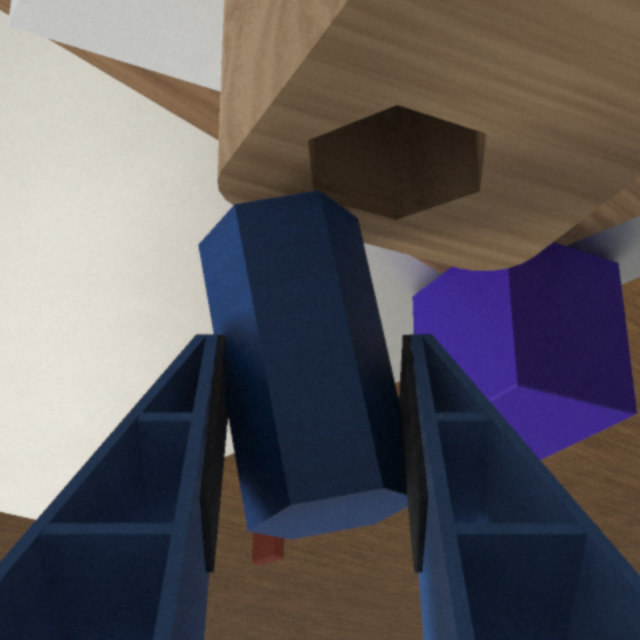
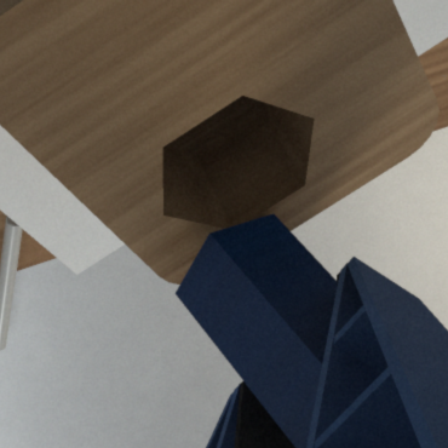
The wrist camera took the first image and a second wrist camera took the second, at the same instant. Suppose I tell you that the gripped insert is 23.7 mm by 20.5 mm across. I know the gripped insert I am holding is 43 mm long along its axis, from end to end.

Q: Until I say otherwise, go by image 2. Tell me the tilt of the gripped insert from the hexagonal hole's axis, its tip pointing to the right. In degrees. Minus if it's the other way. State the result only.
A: -11
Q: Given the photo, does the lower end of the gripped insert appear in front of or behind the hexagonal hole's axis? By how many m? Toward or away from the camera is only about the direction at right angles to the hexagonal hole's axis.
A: 0.0183 m behind
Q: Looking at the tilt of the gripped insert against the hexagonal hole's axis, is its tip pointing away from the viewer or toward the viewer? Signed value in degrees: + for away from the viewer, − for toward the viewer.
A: +2
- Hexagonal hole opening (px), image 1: [396, 166]
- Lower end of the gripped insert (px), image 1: [278, 231]
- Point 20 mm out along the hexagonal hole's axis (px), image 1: [401, 293]
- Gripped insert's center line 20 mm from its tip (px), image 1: [303, 357]
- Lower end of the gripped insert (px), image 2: [238, 272]
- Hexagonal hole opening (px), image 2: [238, 167]
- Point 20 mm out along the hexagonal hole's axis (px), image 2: [286, 259]
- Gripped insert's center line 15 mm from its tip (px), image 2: [286, 328]
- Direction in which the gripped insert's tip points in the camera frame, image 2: [-0.54, -0.64, 0.55]
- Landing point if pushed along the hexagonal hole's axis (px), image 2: [230, 256]
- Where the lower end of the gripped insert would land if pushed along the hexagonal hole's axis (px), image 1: [278, 208]
